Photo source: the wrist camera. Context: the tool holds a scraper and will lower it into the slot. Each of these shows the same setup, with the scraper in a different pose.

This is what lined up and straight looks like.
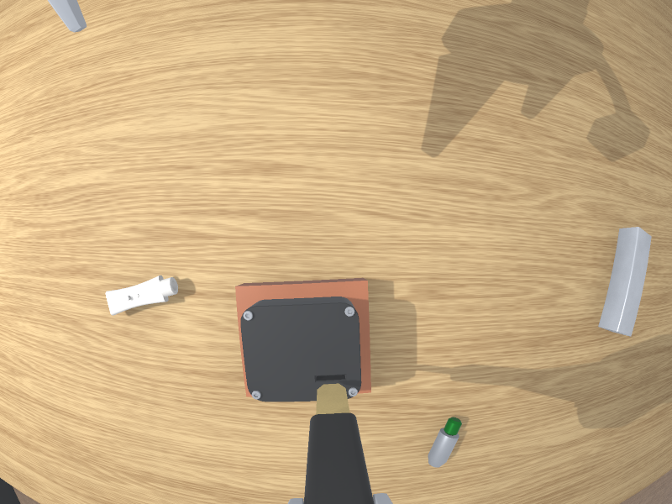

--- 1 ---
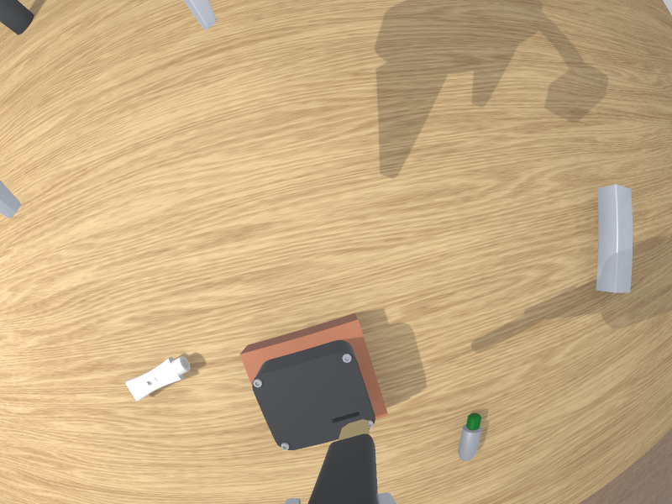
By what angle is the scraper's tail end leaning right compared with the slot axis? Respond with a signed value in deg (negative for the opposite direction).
-5

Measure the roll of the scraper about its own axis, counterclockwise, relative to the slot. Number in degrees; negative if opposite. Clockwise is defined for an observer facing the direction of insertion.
1

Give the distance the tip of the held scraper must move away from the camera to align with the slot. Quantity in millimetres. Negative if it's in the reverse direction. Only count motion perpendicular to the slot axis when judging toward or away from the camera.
8.6
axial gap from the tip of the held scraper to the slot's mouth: 22.5 mm

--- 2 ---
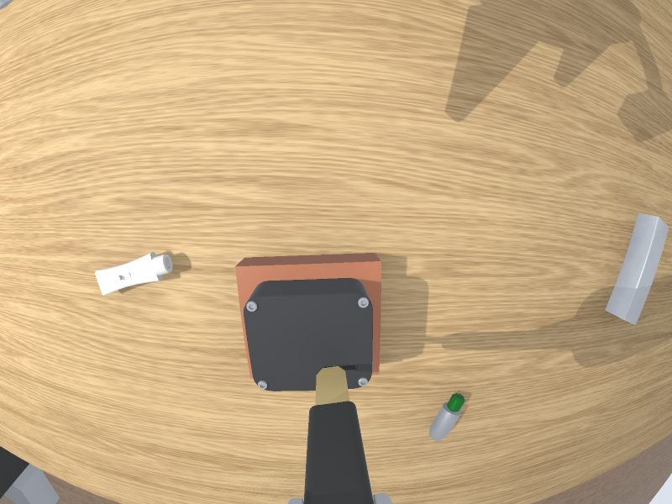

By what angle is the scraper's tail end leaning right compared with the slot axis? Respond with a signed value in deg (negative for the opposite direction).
0

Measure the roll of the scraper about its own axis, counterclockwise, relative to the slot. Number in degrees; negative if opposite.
6

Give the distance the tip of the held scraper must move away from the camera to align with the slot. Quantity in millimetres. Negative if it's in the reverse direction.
3.2
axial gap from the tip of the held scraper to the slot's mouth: 2.7 mm
